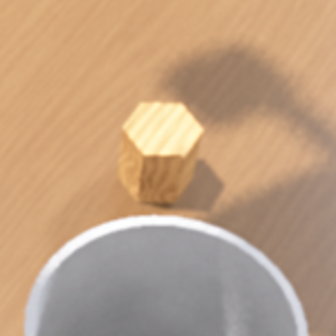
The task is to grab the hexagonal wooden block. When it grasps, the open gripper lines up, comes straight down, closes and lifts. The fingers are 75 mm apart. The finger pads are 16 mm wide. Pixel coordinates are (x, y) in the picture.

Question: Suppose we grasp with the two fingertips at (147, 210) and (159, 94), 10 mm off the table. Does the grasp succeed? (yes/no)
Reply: yes
